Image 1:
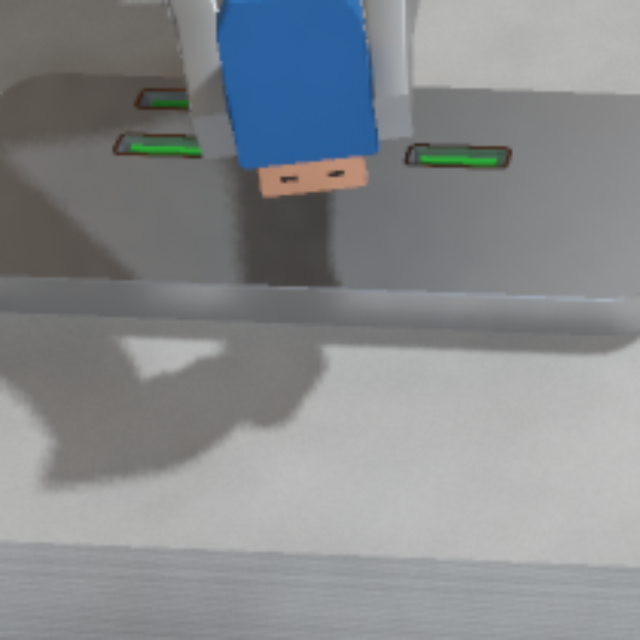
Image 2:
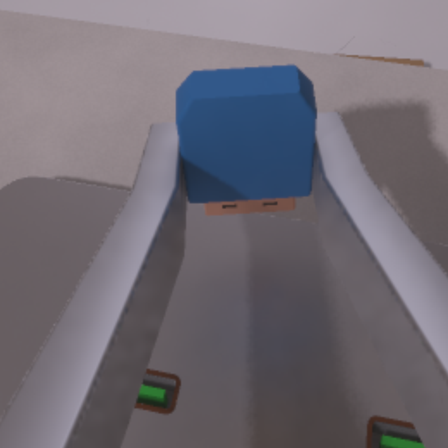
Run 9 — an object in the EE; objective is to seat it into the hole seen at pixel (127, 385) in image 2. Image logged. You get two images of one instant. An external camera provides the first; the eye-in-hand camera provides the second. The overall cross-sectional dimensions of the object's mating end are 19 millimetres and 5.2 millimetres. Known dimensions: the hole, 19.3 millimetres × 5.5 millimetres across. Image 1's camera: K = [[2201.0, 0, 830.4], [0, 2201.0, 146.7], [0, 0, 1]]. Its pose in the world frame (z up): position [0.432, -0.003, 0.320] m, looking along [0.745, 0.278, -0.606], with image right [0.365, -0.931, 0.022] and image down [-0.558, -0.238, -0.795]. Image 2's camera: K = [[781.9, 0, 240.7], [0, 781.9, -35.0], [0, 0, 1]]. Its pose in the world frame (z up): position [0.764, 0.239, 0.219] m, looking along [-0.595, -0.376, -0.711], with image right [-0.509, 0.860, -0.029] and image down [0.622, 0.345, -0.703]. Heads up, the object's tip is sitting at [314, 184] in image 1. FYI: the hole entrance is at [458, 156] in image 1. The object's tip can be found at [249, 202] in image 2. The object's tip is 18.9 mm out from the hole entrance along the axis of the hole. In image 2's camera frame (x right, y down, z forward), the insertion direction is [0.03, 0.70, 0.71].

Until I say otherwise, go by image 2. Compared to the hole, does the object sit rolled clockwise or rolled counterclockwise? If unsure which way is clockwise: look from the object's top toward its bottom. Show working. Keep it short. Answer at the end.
Across its bottom, its midline runs from [204, 205] to [294, 199]
Matched to the hole, that would run from [206, 195] to [294, 209]
So it's rolled about 14° counterclockwise
Final answer: counterclockwise
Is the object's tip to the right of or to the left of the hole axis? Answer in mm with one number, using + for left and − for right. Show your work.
Bottom at [249, 202], hole at [127, 385]
Gap along the axis ≈ 18.9 mm
Pushed straight in, it lands at [251, 242]
Its miss has a component of 147.5 px right
Scale that way ≈ 4.69 px/mm
Offset = 147.5 / 4.69 = 31.4 mm
Final answer: -31.4
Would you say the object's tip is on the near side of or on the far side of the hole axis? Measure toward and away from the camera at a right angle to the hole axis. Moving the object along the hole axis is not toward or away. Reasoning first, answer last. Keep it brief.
Image 2: bottom at [249, 202], hole at [127, 385]
Image 1: bottom at [314, 184], hole at [458, 156]
Let g be the gap along the axis, d the offset away from image 2's camera, and s the offset to the right in image 2
s ≈ 31.5 mm
In image 2 it looks 19.2 mm out along the axis: 0.32 g + 0.91 d - 0.26 s = 19.2
In image 1 it looks -2.4 mm out along the axis: 0.8 g - 0.59 d - 0.12 s = -2.4
Solving: g = 19.0 mm, d = 23.4 mm
Final answer: far side
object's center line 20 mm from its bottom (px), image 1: [301, 96]
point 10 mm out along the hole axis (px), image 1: [454, 116]
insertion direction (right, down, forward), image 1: [-0.02, 0.79, 0.61]
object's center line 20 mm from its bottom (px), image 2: [247, 151]
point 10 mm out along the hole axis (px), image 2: [120, 368]
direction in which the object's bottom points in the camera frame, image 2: [0.03, 0.70, 0.71]
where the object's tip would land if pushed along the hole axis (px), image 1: [326, 262]
